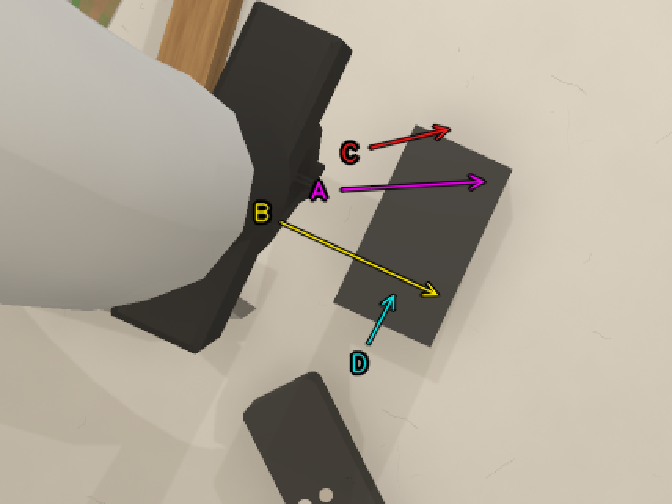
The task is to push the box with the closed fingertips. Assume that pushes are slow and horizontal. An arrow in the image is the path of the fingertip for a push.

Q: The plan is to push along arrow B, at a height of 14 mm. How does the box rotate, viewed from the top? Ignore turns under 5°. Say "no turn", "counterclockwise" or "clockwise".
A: counterclockwise

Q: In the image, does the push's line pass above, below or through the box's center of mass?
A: Below it

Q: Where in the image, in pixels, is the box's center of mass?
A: (425, 231)

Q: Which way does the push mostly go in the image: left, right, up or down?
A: right

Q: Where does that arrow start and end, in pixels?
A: From (280, 222) to (436, 294)
